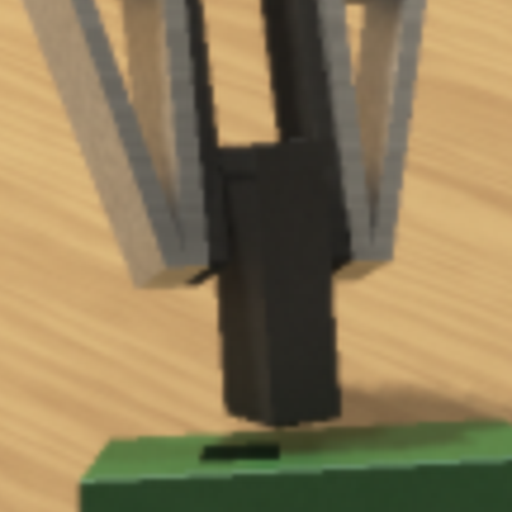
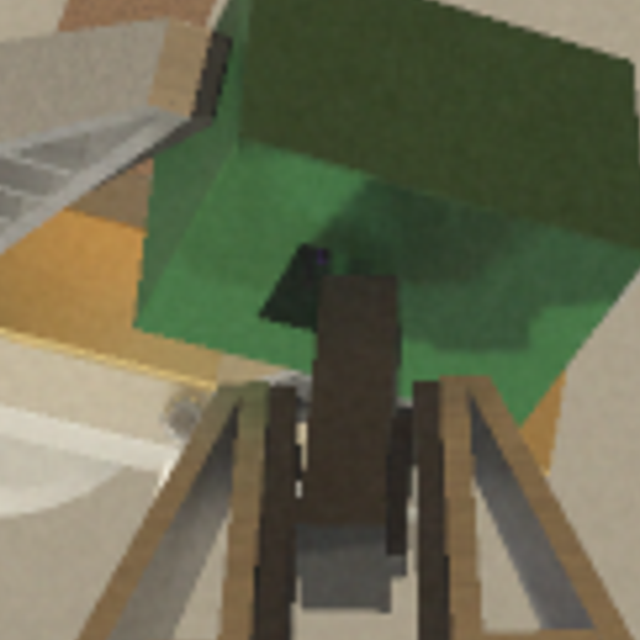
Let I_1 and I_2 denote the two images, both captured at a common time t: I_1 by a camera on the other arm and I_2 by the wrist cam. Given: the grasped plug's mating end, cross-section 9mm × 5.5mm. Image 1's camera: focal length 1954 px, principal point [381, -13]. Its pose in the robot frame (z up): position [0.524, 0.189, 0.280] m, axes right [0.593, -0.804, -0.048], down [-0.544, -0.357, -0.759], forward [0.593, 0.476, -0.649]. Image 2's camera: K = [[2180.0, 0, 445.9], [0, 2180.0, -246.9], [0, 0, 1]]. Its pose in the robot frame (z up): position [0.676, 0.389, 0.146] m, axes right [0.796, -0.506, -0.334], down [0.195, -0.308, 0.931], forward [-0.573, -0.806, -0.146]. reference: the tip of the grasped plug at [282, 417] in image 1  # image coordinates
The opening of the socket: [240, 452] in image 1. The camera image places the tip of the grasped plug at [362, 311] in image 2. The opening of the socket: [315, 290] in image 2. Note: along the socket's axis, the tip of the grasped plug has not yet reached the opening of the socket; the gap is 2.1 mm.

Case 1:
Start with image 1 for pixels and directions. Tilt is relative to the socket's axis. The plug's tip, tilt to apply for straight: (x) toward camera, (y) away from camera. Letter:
x
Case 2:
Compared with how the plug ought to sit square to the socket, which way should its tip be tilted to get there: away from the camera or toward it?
Toward it
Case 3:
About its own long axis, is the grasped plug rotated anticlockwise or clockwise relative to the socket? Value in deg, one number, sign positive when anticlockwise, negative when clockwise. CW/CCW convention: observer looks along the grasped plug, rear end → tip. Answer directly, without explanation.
24
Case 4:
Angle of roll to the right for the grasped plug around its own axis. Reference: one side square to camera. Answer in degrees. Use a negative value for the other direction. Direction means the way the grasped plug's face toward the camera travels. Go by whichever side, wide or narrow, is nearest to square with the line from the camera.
24
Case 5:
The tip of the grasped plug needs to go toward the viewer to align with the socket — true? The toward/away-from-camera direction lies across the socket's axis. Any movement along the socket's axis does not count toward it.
yes
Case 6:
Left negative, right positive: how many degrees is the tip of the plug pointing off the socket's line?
2°
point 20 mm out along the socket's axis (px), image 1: [230, 176]
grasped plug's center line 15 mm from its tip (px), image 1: [268, 214]
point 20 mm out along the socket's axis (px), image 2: [303, 535]
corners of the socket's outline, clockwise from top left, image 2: [301, 242], [375, 263], [328, 336], [255, 317]
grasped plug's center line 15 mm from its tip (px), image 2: [347, 497]
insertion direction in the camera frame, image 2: [-0.01, -0.62, 0.79]
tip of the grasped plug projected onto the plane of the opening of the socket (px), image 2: [363, 287]
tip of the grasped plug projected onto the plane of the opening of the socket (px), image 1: [283, 447]
